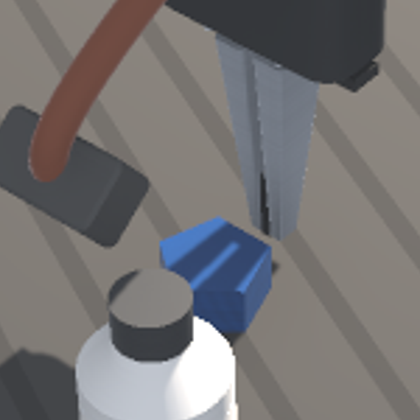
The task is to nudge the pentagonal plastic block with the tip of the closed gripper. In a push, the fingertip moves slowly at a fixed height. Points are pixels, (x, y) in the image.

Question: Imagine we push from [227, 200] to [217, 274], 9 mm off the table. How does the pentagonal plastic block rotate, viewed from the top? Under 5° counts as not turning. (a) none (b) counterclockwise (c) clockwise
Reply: a
